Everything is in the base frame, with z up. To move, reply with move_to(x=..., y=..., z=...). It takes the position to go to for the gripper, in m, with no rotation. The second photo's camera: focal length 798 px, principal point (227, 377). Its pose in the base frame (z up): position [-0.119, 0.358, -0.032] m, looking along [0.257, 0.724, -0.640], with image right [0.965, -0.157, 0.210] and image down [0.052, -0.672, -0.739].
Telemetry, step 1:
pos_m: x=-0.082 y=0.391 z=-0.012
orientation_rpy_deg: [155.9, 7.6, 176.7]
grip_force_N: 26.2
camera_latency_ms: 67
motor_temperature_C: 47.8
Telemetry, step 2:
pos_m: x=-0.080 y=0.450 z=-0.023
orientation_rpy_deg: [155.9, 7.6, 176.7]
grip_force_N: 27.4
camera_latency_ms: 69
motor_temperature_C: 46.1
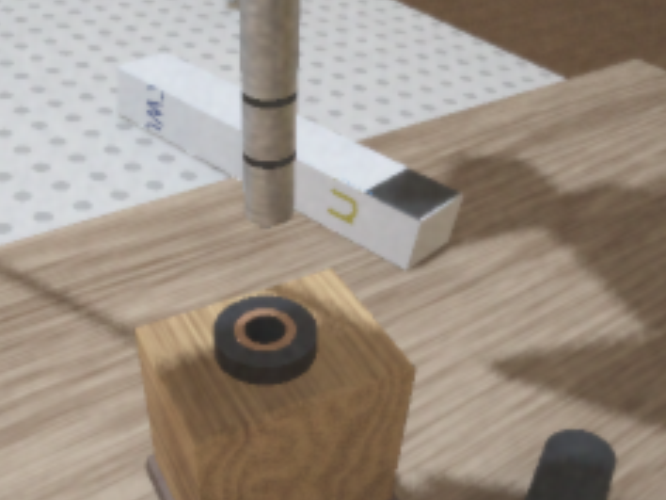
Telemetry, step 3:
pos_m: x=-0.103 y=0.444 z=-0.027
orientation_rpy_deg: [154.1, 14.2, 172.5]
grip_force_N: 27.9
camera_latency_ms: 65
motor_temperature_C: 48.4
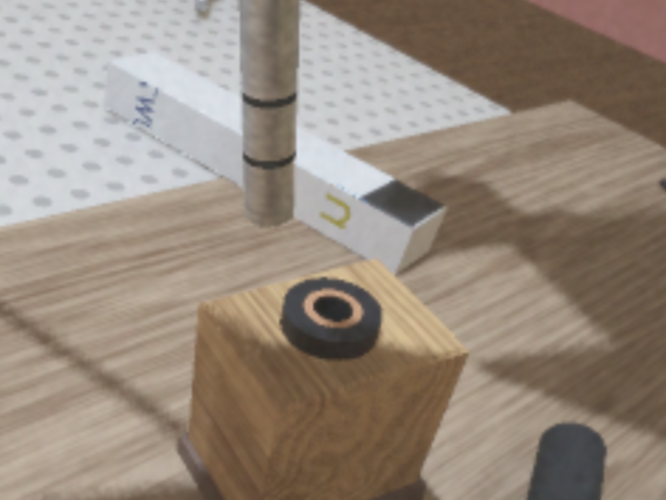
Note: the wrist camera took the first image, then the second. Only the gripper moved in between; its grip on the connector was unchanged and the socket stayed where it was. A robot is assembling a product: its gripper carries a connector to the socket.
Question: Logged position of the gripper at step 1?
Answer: x=-0.082 y=0.391 z=-0.012
